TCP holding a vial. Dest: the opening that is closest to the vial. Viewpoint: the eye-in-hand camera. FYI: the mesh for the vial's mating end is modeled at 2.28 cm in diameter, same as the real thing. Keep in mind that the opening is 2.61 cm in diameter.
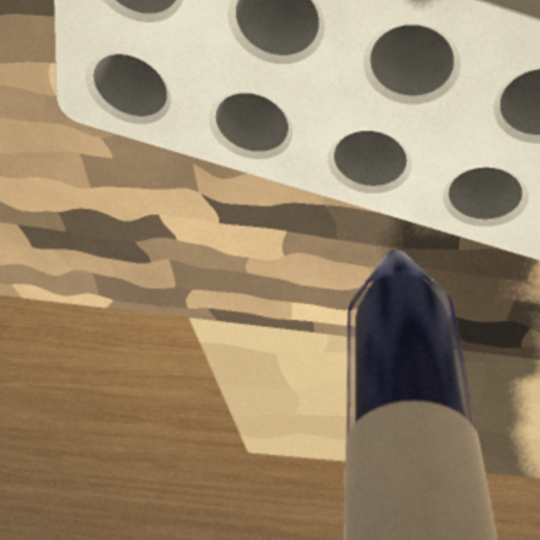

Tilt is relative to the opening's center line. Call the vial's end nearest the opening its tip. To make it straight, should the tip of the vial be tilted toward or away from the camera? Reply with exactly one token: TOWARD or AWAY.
TOWARD
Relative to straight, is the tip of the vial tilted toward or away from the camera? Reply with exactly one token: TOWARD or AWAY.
AWAY
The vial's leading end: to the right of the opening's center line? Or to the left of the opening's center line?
right
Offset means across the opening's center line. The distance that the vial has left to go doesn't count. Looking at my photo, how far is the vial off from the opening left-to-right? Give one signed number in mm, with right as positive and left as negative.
+2 mm
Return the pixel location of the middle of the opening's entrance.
[411, 65]
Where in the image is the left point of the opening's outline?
[369, 61]
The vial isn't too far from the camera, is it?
Yes, it is.
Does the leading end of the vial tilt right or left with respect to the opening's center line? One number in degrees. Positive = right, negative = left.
-6.4
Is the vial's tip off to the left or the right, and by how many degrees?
The left, 6.4°
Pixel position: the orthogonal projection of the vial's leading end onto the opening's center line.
[390, 247]
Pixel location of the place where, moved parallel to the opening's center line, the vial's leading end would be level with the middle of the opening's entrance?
[415, 76]
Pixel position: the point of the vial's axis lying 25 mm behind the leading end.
[401, 331]
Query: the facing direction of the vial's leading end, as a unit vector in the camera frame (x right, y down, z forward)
[0.03, -0.52, 0.85]
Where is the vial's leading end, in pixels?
[395, 259]
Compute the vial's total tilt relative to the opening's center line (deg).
15.1
